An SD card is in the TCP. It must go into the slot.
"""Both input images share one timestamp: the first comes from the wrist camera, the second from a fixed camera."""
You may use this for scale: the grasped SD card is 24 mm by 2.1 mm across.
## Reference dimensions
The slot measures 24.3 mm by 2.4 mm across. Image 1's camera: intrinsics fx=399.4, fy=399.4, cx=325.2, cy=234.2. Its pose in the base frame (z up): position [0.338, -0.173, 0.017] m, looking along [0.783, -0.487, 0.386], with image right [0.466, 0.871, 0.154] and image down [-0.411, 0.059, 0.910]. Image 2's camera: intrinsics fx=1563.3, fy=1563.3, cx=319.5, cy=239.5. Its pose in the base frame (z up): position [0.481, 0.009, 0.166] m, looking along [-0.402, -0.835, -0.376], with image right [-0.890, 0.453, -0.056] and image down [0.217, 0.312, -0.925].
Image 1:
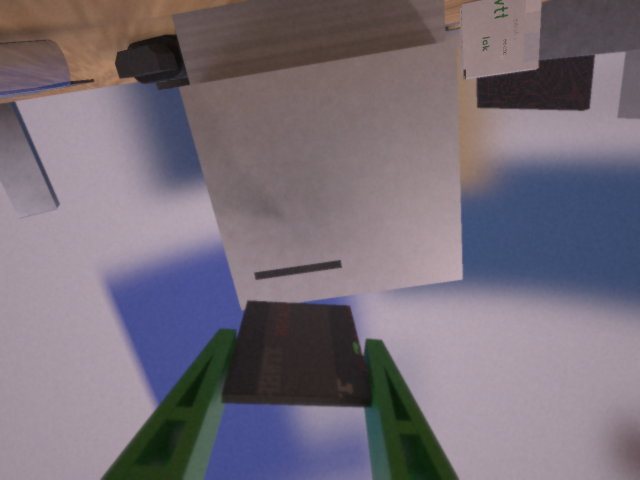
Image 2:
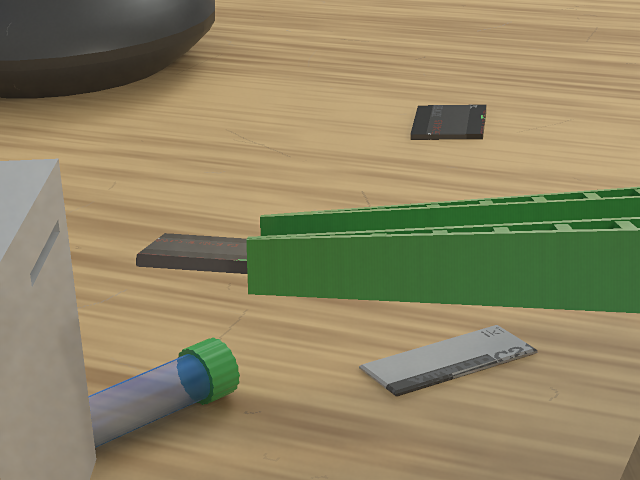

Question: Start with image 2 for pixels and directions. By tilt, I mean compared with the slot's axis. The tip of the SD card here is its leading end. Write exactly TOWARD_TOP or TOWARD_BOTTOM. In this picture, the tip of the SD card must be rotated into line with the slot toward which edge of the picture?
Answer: TOWARD_BOTTOM
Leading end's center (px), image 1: (298, 306)
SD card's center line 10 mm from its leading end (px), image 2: (209, 253)
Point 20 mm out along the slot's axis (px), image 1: (293, 311)
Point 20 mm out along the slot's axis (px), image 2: (162, 247)
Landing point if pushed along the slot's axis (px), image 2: (44, 253)
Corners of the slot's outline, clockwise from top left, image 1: (253, 272), (340, 259), (342, 267), (255, 280)
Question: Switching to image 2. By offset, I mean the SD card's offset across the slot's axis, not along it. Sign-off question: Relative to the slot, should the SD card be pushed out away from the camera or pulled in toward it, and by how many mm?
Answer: Out away from the camera, 1 mm
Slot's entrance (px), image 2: (45, 251)
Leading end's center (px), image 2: (150, 249)
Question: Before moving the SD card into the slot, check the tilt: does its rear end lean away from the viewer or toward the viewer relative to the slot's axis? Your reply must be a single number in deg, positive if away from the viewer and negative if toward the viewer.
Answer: -1
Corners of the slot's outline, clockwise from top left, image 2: (58, 219), (59, 231), (32, 287), (30, 273)
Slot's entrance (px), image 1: (297, 270)
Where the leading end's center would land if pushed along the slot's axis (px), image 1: (302, 270)
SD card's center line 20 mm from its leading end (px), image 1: (298, 356)
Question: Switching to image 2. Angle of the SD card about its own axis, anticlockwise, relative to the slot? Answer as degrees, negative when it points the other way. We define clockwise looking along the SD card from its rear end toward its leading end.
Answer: -14
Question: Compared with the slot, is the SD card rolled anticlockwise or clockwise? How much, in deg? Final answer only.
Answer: 14° clockwise
